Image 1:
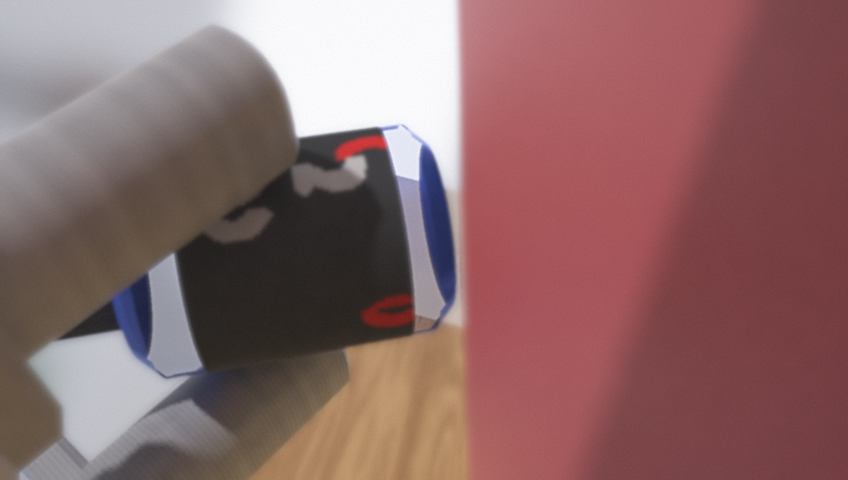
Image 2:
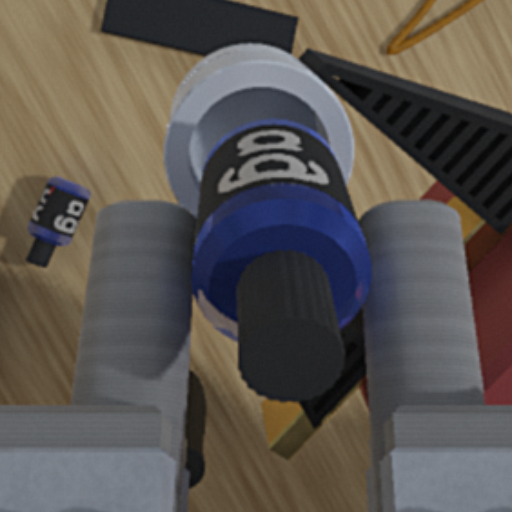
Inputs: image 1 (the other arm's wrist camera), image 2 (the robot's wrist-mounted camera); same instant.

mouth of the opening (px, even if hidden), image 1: [492, 218]
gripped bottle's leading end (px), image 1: [436, 224]
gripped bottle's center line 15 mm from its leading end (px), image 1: [281, 249]
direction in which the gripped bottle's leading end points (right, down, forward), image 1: [0.98, -0.16, 0.15]
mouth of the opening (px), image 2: [260, 156]
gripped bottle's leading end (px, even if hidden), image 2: [270, 178]
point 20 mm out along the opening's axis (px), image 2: [273, 198]
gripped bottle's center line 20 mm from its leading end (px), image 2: [278, 248]
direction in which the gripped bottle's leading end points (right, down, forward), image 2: [-0.06, -0.42, 0.90]
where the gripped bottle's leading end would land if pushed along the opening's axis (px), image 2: [267, 167]
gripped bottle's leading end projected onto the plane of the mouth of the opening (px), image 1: [496, 223]
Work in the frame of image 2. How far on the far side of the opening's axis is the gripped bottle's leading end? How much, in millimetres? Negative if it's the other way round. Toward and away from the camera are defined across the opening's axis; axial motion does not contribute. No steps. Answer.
2.0
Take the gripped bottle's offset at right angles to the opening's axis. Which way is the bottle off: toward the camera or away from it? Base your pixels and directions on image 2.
Away from the camera, 2.0 mm.
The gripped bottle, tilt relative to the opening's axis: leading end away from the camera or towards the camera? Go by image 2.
towards
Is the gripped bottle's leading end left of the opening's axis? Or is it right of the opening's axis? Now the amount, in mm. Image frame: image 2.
0.5 mm right
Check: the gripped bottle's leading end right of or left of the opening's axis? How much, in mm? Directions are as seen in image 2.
0.5 mm right
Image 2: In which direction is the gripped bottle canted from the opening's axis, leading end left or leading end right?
right
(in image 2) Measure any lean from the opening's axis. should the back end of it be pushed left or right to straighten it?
right
